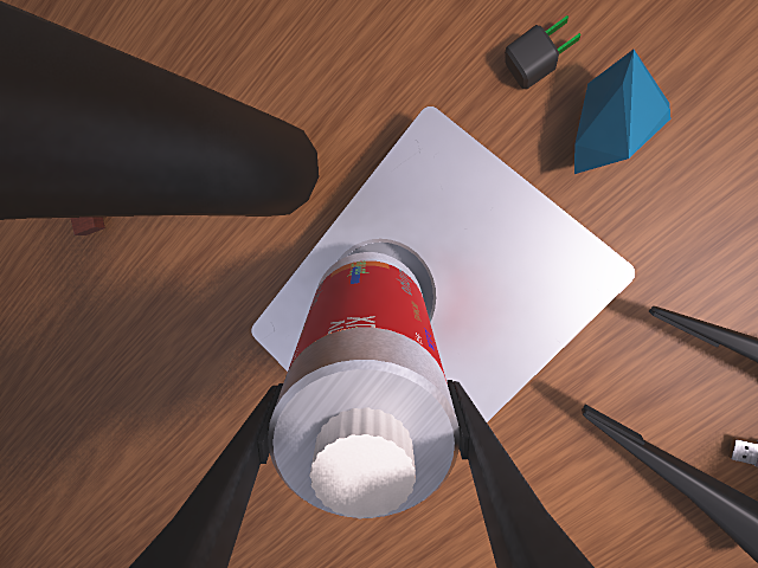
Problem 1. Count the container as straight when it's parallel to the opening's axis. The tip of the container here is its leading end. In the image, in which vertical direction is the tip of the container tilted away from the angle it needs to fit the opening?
Up
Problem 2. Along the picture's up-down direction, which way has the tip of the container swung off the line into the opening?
Upward
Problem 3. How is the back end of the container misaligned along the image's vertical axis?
Tilted down
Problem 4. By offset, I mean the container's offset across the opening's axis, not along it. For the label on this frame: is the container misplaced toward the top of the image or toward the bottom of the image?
Bottom
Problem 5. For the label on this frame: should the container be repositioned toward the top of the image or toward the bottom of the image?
Top
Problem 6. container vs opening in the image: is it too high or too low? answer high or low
low
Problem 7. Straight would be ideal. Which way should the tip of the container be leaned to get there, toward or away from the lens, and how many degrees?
Toward the lens, 11°
